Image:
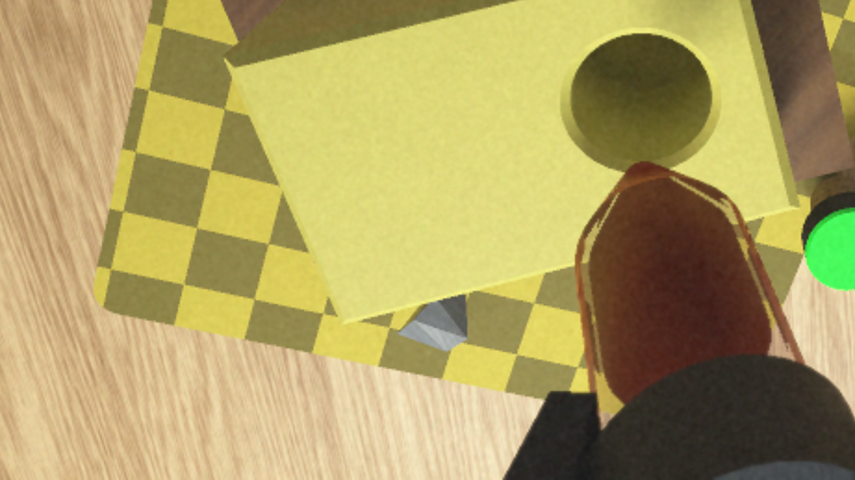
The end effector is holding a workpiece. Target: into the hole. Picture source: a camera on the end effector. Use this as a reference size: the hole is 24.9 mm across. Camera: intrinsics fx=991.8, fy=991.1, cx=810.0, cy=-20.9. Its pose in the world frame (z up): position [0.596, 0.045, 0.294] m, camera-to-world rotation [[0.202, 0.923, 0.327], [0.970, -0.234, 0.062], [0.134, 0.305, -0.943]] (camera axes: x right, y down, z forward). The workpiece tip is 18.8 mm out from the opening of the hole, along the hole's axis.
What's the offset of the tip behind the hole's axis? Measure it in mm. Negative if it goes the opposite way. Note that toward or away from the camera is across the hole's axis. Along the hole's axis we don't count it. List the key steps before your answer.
Tip at (642, 178), hole at (641, 102)
Gap along the axis ≈ 18.8 mm
Pushed straight in, it lands at (645, 125)
Its miss has a component of 23.3 px away from the viewer
Scale that way ≈ 5.16 px/mm
Offset = 23.3 / 5.16 = 4.5 mm
Answer: 4.5

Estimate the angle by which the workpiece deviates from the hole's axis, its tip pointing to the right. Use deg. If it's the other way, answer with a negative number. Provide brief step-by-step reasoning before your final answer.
Tip at (642, 178)
50 mm back along its center line: (701, 392)
If it were straight, that would be at (631, 398)
The difference has a component of 69.5 px to the right
At about 8.92 px/mm, that's 69.5 / 8.92 = 7.8 mm
Its rear end leans asin(7.8 / 50) = 9° that way, so its tip points to the left
Answer: -9

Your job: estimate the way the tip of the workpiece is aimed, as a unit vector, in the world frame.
[-0.05, -0.15, -0.99]

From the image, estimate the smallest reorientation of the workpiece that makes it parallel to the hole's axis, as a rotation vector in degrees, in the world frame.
[9, -3, 0]

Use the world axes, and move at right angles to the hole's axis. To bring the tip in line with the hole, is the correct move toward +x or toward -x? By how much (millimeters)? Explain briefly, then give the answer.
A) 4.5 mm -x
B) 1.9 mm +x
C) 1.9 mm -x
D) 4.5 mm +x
Move to the right ≈ -0.9 mm, along [0.30, 0.95, 0.00]
Move away from the viewer ≈ -4.5 mm, along [0.95, -0.30, 0.00]
x: -0.9 × 0.3 + -4.5 × 0.95 = -4.5 mm
Answer: A

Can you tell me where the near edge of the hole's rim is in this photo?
(645, 36)

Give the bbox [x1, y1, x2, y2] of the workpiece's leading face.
[623, 161, 661, 195]

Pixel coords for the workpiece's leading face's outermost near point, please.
(643, 161)

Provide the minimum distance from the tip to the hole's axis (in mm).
4.6
